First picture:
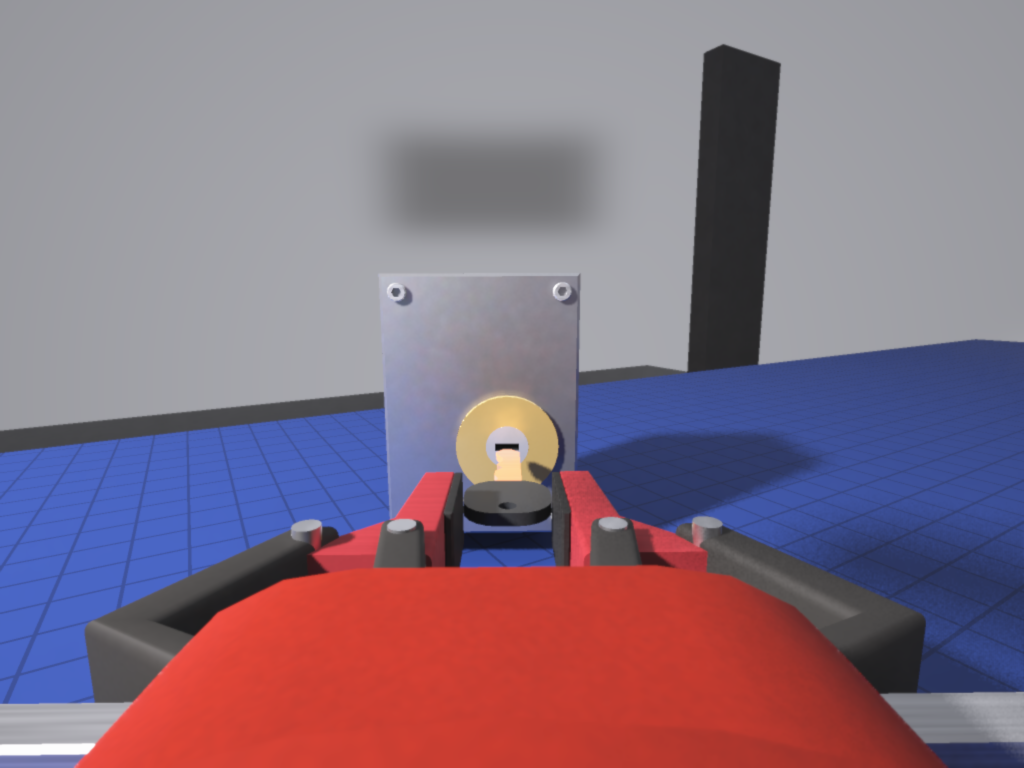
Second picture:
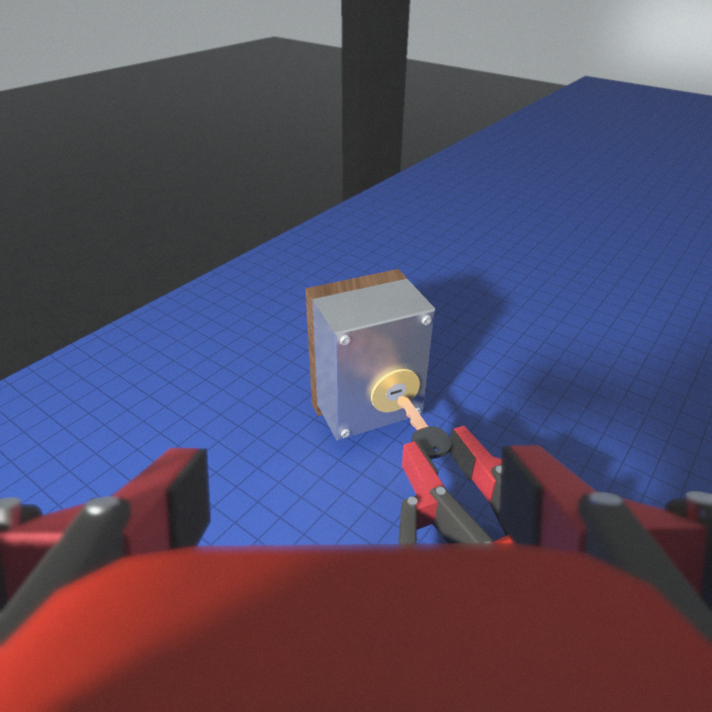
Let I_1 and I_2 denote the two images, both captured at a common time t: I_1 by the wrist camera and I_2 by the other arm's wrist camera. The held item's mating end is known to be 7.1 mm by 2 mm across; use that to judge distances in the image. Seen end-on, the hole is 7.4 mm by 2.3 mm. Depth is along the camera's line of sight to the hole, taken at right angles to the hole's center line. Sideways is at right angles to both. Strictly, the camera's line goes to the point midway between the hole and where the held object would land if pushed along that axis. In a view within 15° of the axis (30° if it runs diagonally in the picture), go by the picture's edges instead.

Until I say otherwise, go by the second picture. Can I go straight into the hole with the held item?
Yes. It's lined up and straight, so push it straight in.
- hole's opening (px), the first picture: [507, 447]
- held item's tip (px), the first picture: [507, 452]
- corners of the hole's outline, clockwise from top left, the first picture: [495, 443], [519, 443], [519, 450], [495, 450]
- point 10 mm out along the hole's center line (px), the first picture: [507, 457]
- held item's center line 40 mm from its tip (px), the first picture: [507, 504]
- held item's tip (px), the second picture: [400, 397]
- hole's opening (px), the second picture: [396, 392]
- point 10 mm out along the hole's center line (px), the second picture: [403, 402]
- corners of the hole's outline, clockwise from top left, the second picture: [390, 392], [401, 389], [401, 391], [390, 395]
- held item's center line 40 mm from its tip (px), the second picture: [432, 444]
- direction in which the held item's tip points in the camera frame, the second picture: [-0.39, -0.58, 0.71]
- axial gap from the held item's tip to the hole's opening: 5 mm
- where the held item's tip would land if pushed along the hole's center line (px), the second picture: [396, 392]
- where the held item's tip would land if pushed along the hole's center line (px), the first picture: [507, 447]
